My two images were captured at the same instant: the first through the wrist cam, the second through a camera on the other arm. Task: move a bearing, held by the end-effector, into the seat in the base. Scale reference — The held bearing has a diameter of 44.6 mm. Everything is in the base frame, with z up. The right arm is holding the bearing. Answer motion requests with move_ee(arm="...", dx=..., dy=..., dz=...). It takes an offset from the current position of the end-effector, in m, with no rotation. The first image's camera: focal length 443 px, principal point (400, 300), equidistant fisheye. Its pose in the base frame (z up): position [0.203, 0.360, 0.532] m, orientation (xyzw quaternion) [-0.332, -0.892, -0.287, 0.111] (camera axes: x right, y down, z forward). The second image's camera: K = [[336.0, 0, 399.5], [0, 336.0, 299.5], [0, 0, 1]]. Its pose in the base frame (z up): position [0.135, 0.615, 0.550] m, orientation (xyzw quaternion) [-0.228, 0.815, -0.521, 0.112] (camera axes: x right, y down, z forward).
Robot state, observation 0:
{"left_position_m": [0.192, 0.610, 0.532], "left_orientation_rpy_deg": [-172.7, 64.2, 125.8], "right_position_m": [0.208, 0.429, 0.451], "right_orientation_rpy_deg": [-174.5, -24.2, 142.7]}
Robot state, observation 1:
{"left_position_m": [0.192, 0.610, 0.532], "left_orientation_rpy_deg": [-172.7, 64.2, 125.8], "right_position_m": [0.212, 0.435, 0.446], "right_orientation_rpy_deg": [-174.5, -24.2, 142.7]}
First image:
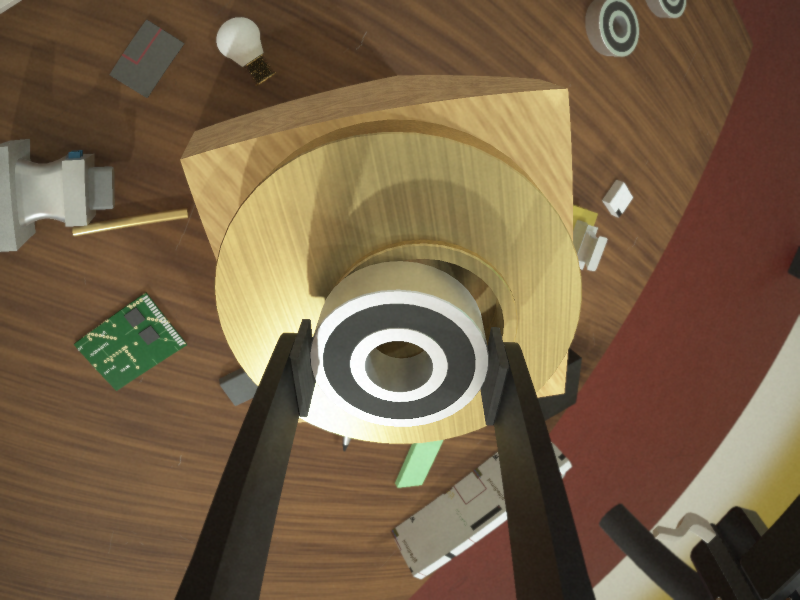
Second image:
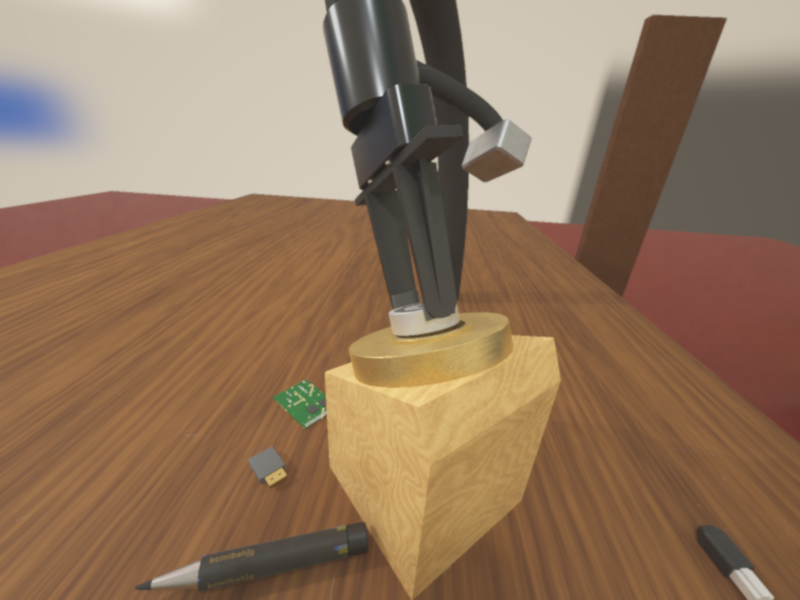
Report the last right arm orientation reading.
[-174.5, -24.2, 142.7]
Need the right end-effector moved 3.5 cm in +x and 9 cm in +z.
move_ee(arm="right", dx=0.035, dy=0.000, dz=0.090)
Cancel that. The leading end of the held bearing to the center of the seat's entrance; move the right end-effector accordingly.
move_ee(arm="right", dx=-0.005, dy=0.003, dz=0.001)
